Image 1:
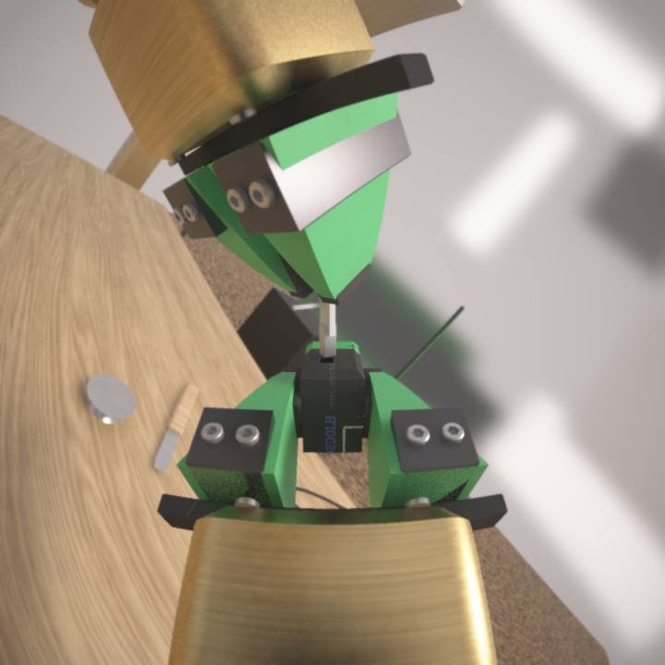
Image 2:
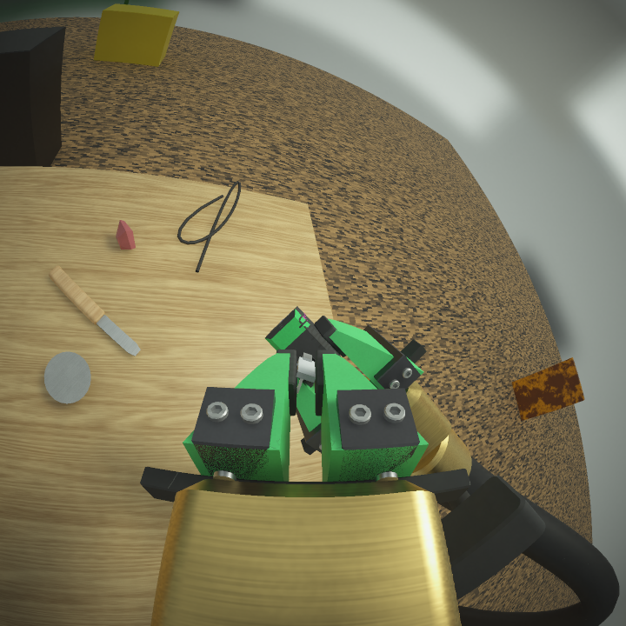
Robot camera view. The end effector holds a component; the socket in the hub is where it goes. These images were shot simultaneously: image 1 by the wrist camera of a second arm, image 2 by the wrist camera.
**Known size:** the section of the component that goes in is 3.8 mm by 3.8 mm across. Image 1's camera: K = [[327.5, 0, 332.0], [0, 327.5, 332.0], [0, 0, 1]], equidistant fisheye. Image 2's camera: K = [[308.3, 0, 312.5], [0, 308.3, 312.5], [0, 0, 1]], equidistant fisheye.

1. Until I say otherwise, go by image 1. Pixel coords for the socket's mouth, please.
(326, 360)
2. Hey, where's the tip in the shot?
(327, 354)
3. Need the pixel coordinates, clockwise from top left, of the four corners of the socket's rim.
(320, 357), (333, 357), (333, 362), (319, 362)
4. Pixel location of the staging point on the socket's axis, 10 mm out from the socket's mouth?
(326, 328)
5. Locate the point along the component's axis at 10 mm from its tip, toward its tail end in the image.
(327, 323)
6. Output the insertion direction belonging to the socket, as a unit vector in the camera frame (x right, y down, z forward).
[0.00, 0.96, 0.29]
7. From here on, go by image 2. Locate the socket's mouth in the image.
(308, 360)
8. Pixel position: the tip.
(306, 357)
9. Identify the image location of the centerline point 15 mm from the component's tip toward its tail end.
(306, 366)
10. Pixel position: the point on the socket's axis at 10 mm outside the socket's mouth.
(309, 366)
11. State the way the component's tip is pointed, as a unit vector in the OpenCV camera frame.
[-0.02, -0.07, 1.00]
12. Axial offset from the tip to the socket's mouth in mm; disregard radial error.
1.1 mm
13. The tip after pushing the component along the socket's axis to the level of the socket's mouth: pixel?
(306, 357)
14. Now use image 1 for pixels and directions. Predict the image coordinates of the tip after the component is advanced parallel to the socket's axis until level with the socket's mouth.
(327, 358)
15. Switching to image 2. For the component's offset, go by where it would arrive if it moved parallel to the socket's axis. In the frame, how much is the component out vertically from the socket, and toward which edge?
1.5 mm, toward the top edge
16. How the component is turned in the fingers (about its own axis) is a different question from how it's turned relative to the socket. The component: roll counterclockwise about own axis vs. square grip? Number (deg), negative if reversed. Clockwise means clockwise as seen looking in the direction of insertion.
-18.7
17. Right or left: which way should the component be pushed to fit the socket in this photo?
It should be pushed to the right.
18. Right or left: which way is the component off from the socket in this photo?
It's off to the left.
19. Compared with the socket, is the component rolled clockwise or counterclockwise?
Counterclockwise
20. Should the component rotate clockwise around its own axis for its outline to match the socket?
Yes
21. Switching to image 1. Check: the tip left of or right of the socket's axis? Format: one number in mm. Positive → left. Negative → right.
-0.3
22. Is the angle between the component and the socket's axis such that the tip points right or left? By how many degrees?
0.0 degrees
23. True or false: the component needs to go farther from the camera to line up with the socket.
False
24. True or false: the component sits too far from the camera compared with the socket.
True
